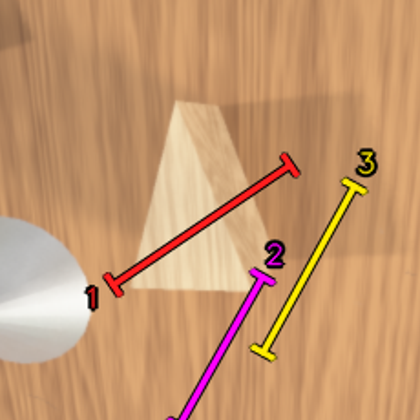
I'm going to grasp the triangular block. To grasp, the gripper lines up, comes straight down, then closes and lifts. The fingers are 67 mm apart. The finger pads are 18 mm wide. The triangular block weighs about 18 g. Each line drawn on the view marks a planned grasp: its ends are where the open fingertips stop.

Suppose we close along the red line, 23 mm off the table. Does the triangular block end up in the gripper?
Yes
